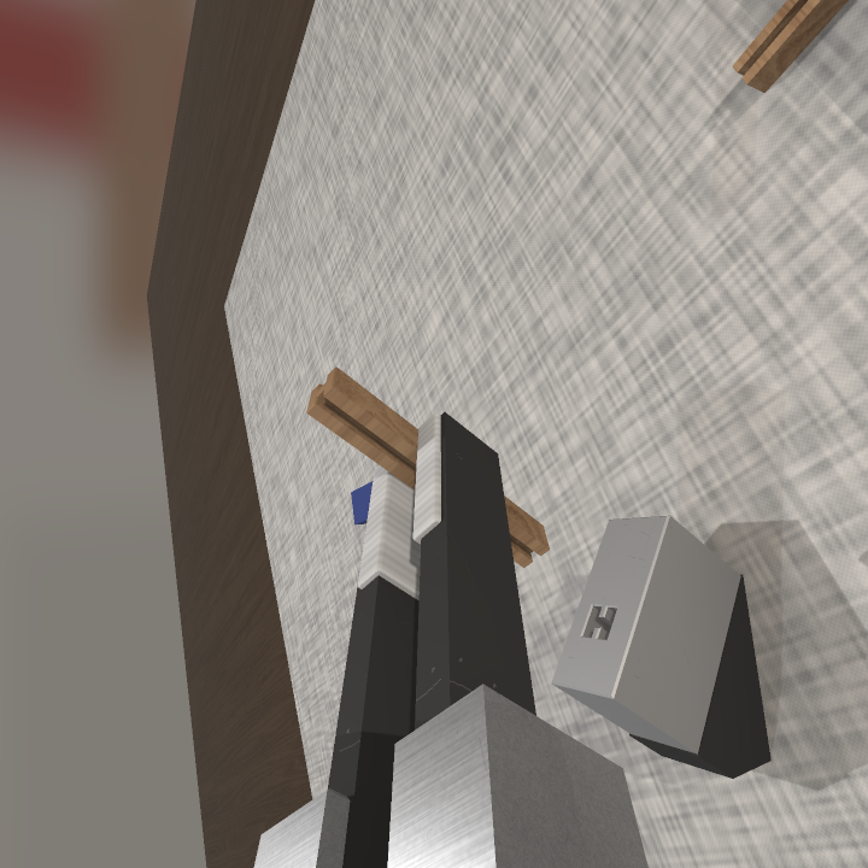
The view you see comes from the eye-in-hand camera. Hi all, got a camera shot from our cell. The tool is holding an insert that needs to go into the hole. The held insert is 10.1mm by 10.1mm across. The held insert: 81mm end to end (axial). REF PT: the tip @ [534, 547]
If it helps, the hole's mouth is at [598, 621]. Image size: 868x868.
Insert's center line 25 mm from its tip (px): [476, 504]
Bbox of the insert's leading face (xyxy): [520, 526, 550, 568]
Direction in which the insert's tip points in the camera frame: [0.72, 0.56, 0.41]
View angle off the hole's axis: 49°
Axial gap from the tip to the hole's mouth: 35.4 mm
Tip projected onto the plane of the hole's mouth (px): [611, 603]
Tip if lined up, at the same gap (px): [521, 566]
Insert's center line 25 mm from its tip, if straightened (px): [474, 503]

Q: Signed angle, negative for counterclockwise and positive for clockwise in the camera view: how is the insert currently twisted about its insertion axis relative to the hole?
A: -39°

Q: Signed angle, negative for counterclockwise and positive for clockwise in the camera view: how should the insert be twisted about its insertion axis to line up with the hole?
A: 39°

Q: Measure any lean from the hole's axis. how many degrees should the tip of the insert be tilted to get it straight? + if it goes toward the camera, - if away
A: +4°

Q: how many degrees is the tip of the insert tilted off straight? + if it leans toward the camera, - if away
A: -4°

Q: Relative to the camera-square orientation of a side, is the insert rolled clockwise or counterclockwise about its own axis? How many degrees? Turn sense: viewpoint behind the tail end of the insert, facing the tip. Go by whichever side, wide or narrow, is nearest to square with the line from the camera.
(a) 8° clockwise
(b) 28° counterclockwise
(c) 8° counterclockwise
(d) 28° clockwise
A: d
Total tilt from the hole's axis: 4°
